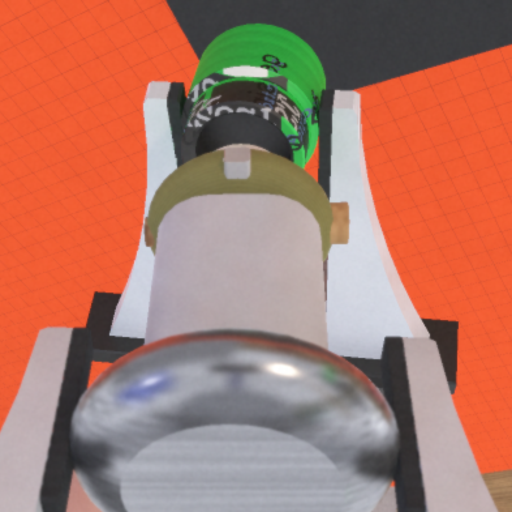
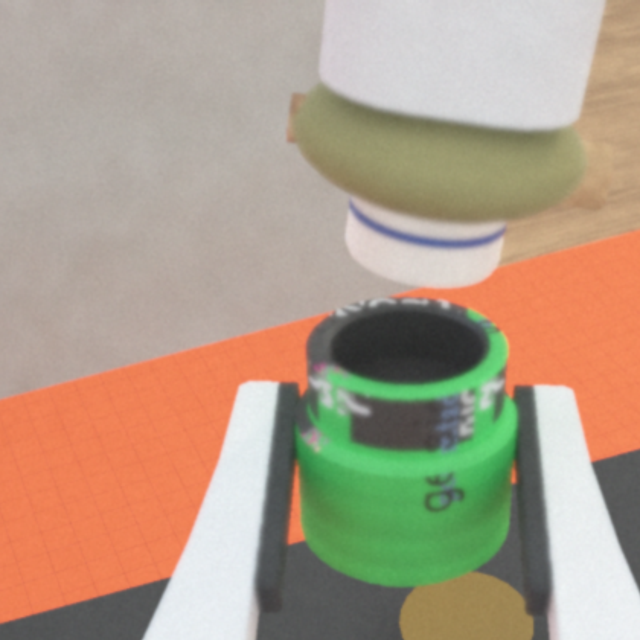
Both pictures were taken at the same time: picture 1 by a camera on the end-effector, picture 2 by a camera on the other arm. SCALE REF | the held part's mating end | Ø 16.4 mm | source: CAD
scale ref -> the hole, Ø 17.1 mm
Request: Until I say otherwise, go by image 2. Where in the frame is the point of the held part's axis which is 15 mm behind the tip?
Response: (444, 116)

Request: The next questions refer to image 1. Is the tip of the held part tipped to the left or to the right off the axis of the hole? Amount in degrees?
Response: left, 7 degrees

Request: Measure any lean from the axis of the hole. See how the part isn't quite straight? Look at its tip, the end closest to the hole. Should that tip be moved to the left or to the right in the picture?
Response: Right

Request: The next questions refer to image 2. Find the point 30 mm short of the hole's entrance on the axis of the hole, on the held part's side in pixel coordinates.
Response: (410, 67)

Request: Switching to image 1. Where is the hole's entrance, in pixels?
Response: (242, 157)

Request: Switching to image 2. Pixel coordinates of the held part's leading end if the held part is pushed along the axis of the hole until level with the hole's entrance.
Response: (419, 334)

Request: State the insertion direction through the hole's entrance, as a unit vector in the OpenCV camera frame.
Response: [-0.02, 0.84, 0.55]

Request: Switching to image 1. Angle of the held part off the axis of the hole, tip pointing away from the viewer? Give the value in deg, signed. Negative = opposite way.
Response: 2

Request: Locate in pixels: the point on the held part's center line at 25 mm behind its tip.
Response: (238, 282)

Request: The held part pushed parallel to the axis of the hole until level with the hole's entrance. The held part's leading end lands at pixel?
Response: (249, 150)

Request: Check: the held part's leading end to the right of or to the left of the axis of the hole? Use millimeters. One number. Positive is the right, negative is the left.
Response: 1.0

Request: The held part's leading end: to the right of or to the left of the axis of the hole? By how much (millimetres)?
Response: right, 1.0 mm

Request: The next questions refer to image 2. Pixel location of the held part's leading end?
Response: (421, 253)

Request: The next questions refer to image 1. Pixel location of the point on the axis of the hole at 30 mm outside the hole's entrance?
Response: (213, 269)

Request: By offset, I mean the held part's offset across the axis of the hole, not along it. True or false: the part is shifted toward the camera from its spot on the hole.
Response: True

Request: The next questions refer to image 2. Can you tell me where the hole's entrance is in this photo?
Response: (407, 341)

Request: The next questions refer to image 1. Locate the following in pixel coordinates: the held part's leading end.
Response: (241, 183)

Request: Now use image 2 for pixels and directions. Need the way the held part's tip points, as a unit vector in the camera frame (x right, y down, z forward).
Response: [-0.15, 0.83, 0.54]

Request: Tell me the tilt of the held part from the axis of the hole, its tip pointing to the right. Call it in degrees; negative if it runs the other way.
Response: -8

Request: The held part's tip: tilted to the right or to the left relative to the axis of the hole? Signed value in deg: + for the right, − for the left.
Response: -8
